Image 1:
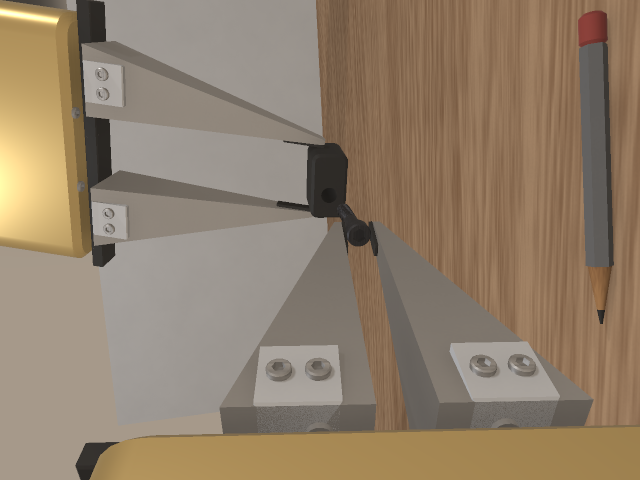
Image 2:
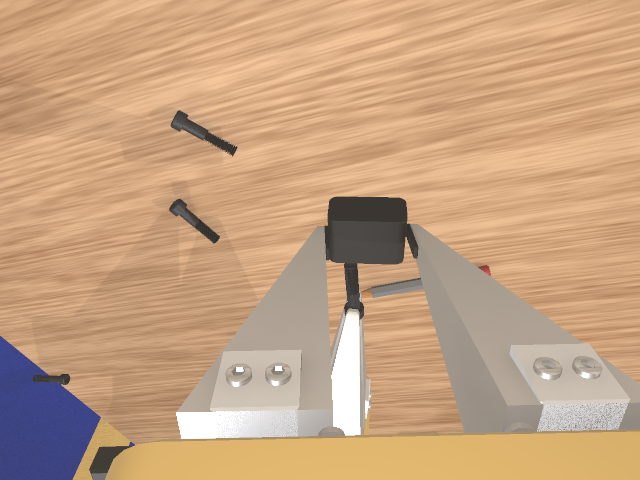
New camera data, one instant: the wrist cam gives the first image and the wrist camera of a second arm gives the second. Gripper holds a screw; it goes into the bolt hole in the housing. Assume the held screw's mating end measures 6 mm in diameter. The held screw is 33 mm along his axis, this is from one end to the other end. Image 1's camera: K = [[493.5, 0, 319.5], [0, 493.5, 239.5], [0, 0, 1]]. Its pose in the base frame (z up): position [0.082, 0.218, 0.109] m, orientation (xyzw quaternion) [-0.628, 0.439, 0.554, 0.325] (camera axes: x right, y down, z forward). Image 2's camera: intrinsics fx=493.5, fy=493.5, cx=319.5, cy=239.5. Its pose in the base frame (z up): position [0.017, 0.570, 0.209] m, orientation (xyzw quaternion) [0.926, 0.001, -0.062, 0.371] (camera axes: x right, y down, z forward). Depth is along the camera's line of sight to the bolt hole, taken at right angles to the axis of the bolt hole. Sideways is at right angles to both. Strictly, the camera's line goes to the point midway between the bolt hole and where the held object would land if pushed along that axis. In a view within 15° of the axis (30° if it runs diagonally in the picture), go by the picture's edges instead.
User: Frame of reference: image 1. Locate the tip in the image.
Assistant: [343, 209]
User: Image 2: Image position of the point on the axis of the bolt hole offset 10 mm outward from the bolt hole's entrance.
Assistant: [356, 270]
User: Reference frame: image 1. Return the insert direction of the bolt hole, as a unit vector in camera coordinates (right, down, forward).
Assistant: [-0.12, -0.41, 0.91]
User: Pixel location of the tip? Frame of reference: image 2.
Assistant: [350, 264]
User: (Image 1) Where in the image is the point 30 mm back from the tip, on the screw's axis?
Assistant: [357, 233]
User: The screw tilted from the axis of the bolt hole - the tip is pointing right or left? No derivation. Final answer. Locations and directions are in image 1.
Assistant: Left
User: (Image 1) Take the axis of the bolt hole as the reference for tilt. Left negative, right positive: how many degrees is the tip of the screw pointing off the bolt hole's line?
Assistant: -3°
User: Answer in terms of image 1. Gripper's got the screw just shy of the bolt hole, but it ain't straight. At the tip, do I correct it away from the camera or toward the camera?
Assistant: Toward
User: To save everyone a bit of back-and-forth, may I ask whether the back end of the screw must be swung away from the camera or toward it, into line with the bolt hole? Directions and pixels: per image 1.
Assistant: Away
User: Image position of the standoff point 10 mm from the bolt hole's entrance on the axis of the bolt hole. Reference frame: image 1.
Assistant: [332, 202]
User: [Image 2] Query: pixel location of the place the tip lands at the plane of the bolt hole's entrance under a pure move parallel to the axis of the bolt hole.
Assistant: [350, 244]
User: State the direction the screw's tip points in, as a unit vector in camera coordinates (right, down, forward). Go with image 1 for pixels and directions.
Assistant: [-0.14, -0.35, 0.93]
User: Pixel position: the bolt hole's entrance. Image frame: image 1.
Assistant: [329, 195]
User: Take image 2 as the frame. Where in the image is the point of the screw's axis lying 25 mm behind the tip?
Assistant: [353, 303]
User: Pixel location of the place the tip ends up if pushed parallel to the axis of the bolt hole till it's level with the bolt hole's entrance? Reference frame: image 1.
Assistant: [339, 201]
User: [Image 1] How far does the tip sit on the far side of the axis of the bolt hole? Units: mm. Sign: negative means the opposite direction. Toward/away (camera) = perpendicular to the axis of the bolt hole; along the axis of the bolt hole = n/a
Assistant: 4.5
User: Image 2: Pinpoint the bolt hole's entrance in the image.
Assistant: [357, 252]
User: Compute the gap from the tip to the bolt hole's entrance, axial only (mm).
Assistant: 11.1 mm
